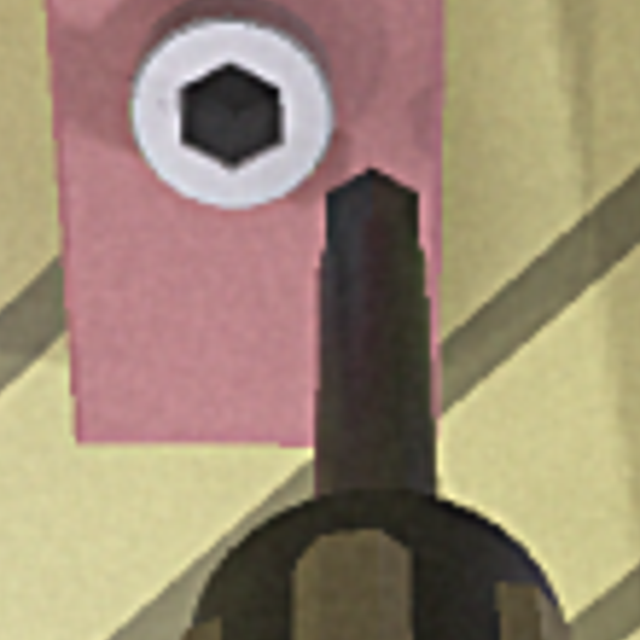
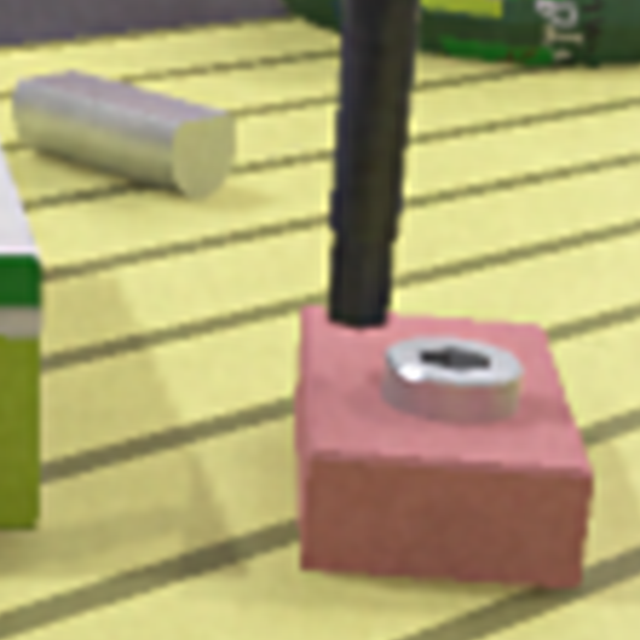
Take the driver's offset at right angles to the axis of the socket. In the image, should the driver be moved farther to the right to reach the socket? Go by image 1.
No
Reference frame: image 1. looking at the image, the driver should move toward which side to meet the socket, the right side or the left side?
the left side
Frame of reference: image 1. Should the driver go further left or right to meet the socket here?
left
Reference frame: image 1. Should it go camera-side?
Yes.
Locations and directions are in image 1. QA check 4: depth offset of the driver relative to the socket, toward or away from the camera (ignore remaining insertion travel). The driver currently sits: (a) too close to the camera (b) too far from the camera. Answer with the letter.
b
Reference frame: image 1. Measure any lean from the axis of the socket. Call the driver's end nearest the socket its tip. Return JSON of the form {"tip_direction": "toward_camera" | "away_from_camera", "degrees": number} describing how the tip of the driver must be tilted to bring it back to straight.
{"tip_direction": "toward_camera", "degrees": 4}
